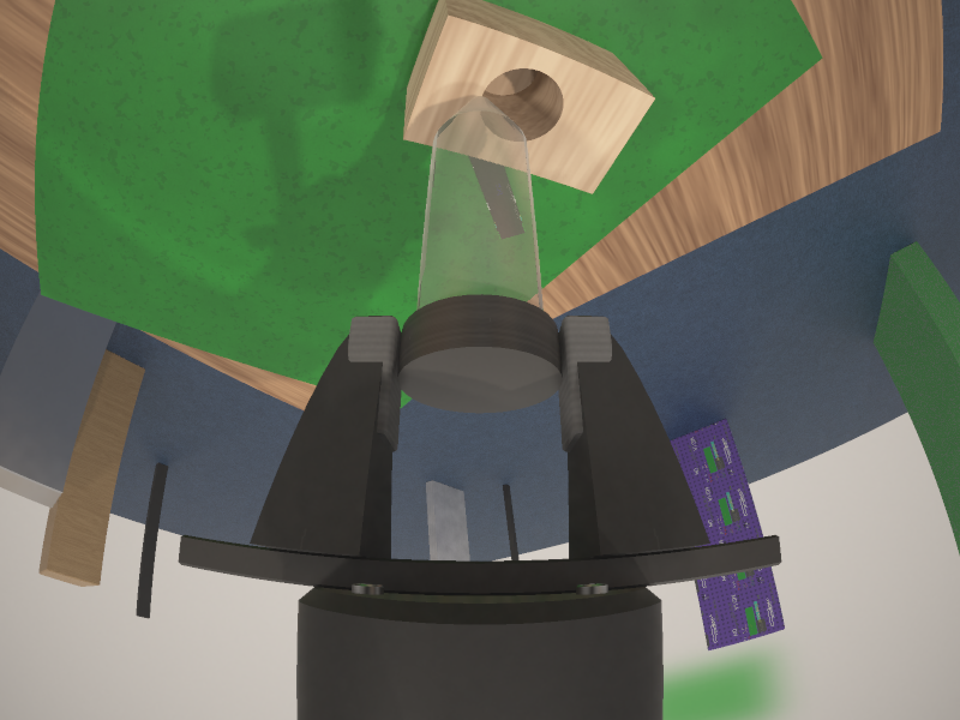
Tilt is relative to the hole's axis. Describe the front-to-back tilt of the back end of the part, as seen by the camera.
Leaning away from the camera

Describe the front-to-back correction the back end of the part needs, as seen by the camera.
Leaning toward the camera

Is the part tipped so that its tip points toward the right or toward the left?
Its tip points toward the right.

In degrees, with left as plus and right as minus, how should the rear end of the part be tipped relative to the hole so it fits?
-7.5°

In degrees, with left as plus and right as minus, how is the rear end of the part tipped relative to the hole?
+7.5°

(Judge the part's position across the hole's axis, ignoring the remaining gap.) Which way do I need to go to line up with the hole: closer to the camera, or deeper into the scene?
Deeper into the scene.

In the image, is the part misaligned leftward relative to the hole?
Yes
